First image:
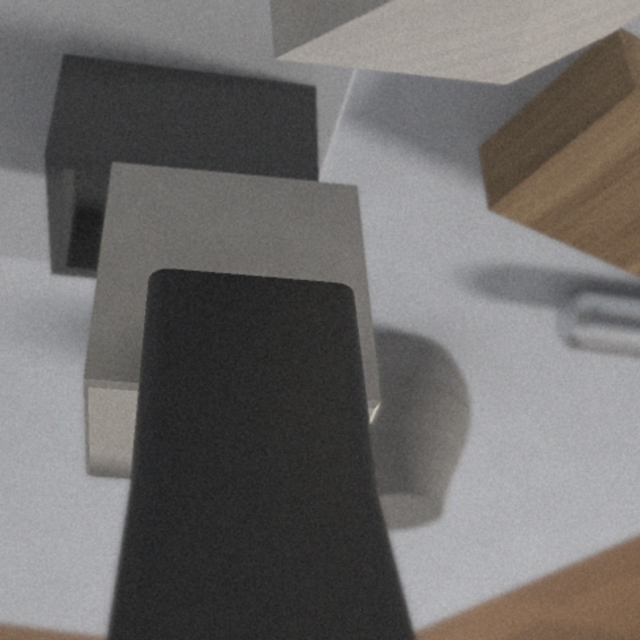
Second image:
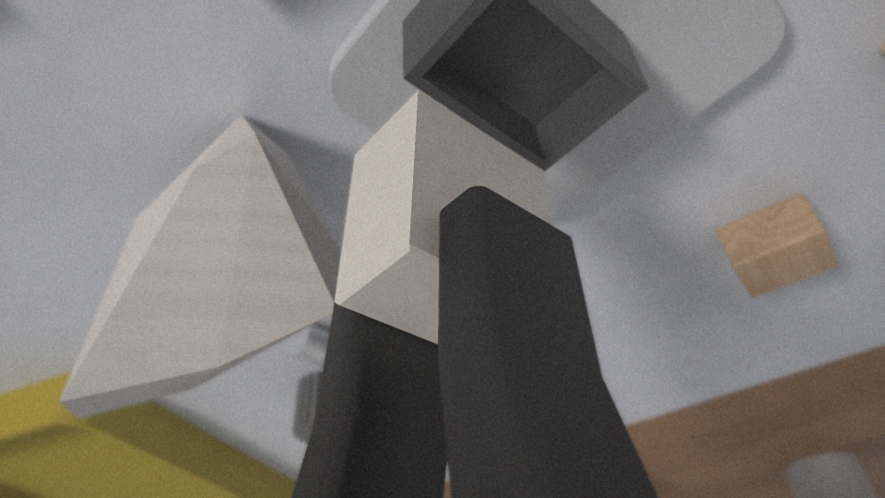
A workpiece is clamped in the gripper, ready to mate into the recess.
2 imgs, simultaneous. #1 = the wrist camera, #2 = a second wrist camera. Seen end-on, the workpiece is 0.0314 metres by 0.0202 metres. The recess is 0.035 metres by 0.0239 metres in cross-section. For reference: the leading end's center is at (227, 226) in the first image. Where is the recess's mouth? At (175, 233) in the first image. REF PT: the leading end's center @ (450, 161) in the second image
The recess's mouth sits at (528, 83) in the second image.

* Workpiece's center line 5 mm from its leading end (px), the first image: (226, 253)
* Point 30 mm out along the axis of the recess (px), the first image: (162, 399)
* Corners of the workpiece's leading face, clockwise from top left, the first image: (117, 163), (351, 185), (322, 282), (115, 264)
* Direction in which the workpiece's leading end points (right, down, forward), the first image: [0.01, -0.80, 0.60]
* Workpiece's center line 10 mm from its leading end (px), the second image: (450, 199)
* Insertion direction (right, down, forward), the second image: [-0.05, -0.75, 0.65]
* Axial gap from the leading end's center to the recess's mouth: 11.9 mm
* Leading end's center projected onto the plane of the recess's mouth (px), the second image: (447, 122)
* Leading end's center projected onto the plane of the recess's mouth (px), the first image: (229, 162)

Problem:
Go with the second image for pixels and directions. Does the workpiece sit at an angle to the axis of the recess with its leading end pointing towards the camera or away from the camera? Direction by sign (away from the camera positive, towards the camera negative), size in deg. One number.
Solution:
-3

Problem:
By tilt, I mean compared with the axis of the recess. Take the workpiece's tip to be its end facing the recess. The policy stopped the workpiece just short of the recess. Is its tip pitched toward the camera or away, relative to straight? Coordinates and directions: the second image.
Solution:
Its tip is pitched toward the camera.

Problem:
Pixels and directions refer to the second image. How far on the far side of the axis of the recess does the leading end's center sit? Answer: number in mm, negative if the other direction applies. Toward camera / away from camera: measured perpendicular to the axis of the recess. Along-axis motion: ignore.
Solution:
+6.0

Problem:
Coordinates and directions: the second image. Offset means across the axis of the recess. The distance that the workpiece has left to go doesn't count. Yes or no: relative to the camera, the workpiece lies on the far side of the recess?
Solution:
Yes

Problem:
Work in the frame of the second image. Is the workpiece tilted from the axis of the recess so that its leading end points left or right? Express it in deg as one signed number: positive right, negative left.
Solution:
+4

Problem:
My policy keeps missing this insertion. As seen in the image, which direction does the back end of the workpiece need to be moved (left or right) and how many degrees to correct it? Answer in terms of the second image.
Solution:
Right, 4 degrees

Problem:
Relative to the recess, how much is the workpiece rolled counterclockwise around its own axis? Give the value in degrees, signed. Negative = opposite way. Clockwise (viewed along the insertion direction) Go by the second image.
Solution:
+1

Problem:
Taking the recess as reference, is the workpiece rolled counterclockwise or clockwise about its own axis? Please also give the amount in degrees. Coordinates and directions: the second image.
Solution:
1° counterclockwise
